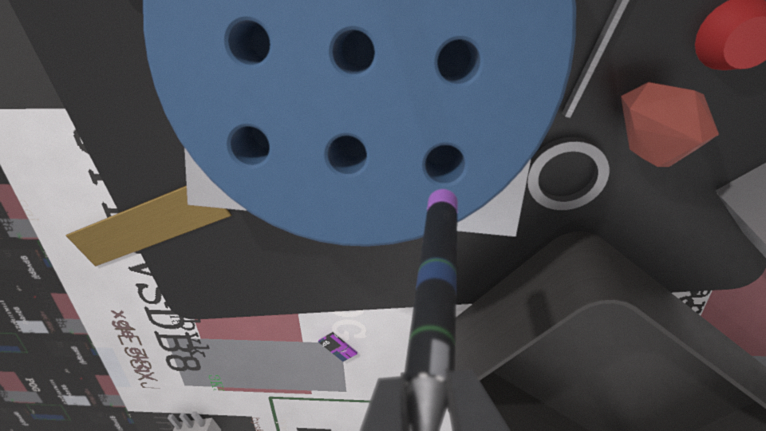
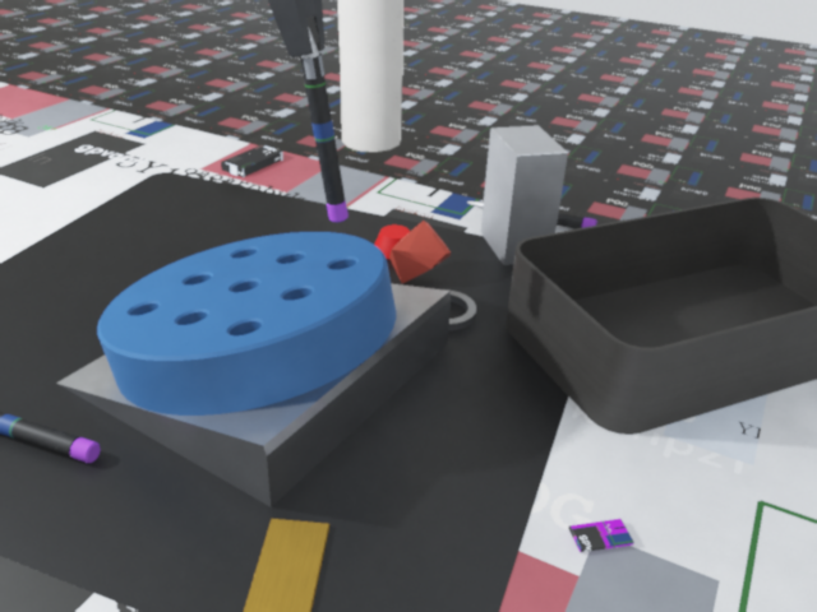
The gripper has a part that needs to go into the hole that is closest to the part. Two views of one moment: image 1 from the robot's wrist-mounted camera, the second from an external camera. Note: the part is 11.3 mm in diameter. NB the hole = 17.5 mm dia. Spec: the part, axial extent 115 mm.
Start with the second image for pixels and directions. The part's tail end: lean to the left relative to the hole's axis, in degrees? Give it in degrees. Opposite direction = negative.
-1.8
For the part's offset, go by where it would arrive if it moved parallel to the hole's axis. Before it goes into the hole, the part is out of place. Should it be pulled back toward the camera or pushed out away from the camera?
Pushed out
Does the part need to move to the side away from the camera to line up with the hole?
Yes
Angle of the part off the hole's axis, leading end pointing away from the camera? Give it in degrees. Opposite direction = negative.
8.4
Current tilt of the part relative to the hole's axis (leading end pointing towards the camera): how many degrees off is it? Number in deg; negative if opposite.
-8.4
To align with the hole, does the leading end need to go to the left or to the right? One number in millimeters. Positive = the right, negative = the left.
-4
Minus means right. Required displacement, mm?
4 mm
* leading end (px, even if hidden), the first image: (443, 201)
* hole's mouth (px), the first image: (445, 165)
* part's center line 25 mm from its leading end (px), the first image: (440, 232)
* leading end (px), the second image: (339, 218)
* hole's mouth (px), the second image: (342, 263)
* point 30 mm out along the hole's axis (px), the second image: (332, 217)
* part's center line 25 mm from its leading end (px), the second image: (332, 180)
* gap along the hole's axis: 31 mm
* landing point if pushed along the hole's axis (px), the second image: (349, 265)
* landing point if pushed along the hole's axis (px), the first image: (438, 179)
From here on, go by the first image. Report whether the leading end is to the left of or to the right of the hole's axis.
left
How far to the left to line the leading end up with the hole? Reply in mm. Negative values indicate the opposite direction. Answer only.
-4
